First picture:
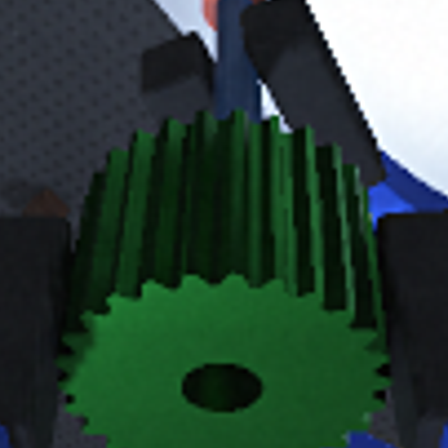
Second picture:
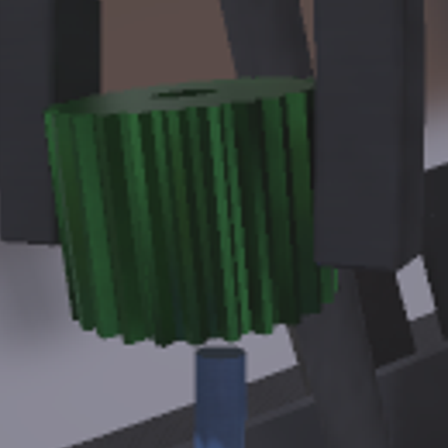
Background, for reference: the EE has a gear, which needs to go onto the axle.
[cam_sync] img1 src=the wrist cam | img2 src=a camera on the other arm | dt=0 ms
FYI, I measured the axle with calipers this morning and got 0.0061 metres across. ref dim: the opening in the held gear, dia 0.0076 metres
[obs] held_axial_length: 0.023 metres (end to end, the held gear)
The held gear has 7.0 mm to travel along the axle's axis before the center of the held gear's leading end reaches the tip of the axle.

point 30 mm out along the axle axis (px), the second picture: x=221, y=93
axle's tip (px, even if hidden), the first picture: x=241, y=181
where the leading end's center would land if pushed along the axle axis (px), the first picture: x=226, y=188
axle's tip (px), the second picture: x=220, y=352
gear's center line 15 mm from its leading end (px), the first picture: x=224, y=323
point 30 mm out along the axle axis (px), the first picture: x=248, y=350
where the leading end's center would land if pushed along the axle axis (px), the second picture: x=203, y=352
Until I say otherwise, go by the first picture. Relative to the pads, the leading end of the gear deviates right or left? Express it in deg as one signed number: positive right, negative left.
+2
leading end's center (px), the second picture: x=203, y=294
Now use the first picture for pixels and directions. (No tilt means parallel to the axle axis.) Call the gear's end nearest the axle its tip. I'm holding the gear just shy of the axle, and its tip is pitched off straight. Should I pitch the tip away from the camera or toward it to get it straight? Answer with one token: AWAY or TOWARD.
AWAY
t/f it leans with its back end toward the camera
false
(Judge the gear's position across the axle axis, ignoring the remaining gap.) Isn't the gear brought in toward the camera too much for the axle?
No
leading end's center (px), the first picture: x=227, y=222
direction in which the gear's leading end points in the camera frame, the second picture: [0.09, 0.96, 0.27]
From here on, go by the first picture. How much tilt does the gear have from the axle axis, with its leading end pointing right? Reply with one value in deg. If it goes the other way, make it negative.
+2
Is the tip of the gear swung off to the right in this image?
Yes.
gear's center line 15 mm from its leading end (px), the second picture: x=191, y=167
